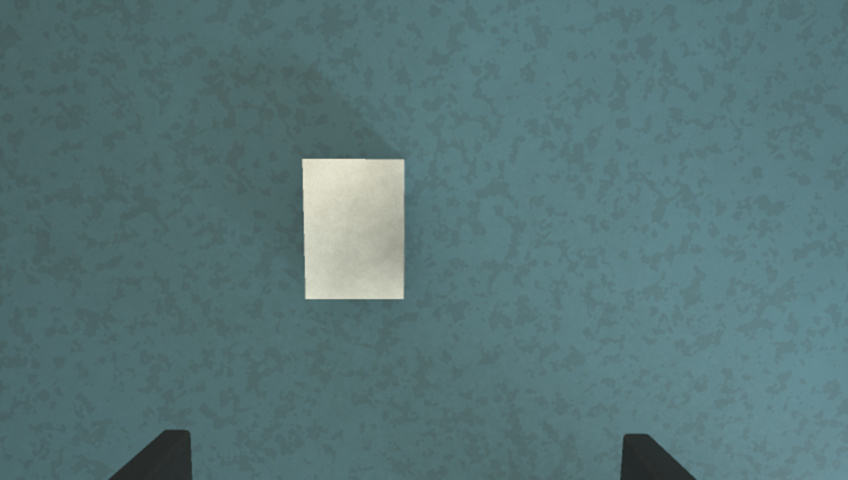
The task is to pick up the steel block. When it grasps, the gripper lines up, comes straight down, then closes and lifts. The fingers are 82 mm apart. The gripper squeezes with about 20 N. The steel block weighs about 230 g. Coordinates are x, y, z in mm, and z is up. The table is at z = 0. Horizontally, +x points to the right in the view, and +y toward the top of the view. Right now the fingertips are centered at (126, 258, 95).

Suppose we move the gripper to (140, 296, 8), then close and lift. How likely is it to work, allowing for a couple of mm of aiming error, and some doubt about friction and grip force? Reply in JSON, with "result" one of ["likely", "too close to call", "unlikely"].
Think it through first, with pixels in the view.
Open fingertips: (329, 218) and (571, 222)
Their height above the table: 8 mm
Way in: a finger hits the steel block at (322, 203).
Answer: {"result": "unlikely"}

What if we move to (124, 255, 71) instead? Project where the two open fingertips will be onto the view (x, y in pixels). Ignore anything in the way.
(222, 421) and (574, 424)

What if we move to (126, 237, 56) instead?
(253, 458) and (563, 460)
